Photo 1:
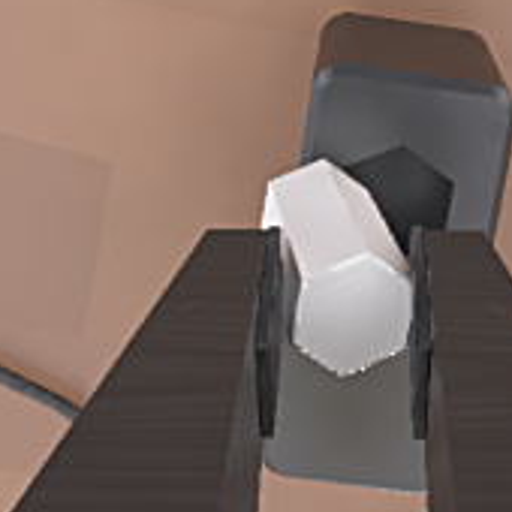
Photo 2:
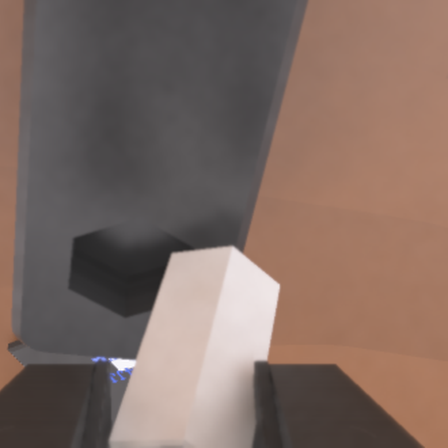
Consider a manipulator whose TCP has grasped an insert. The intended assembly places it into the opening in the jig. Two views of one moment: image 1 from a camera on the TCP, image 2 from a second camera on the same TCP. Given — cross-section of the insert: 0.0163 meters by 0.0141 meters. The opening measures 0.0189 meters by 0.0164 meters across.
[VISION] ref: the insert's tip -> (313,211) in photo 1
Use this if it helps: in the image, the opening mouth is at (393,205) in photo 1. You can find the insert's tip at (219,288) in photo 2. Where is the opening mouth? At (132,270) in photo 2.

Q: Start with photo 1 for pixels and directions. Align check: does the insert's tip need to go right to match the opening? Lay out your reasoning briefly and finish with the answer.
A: Tip at (313,211), opening at (393,205)
Gap along the axis ≈ 3.1 mm
Pushed straight in, it lands at (314,203)
Its miss has a component of 79.0 px left
Scale that way ≈ 6.91 px/mm
Offset = 79.0 / 6.91 = 11.4 mm
=> Yes

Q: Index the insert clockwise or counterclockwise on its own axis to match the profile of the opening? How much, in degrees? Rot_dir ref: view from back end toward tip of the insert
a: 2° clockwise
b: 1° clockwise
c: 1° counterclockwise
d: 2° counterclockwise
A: d

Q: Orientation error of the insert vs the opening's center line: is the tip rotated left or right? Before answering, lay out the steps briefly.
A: Tip at (313,211)
20 mm back along its center line: (340,279)
If it were straight, that would be at (306,275)
The difference has a component of 34.9 px right
At about 8.08 px/mm, that's 34.9 / 8.08 = 4.3 mm
Its back end leans asin(4.3 / 20) = 12° that way, so its tip points left
=> Left

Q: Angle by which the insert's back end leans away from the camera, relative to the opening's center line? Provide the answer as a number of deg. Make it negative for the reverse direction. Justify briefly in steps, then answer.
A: Tip at (313,211)
20 mm back along its center line: (340,279)
If it were straight, that would be at (306,275)
The difference has a component of 5.2 px away from the camera
At about 7.44 px/mm, that's 5.2 / 7.44 = 0.7 mm
Its back end leans asin(0.7 / 20) = 2° that way, so its tip points towards the camera
=> 2

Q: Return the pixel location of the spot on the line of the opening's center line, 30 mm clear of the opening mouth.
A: (400,305)

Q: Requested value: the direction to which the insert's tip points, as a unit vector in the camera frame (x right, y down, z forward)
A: [-0.21, -0.26, 0.94]

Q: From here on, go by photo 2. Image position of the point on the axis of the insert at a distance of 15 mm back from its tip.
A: (196,380)

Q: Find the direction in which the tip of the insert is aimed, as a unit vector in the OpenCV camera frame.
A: [0.22, -0.54, 0.81]

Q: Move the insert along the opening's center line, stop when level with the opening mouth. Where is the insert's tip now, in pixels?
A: (218,271)

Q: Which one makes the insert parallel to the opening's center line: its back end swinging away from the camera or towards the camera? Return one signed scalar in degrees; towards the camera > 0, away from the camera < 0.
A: -2

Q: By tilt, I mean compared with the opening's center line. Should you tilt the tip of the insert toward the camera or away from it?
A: toward

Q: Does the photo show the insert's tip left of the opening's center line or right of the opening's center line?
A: Right
